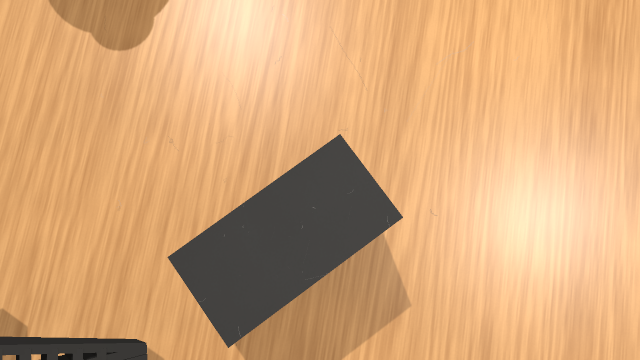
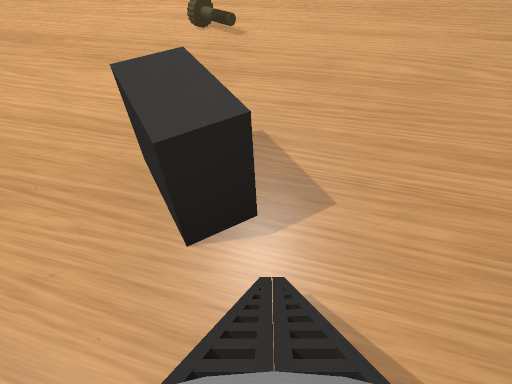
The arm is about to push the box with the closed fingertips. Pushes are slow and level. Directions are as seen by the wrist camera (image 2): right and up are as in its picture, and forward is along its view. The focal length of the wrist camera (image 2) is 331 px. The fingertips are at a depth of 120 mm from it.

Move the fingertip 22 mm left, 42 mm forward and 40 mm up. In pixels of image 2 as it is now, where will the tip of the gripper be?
(222, 188)

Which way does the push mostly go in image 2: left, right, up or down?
up

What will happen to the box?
It slides, and turns counterclockwise by about 10° (seen from above).
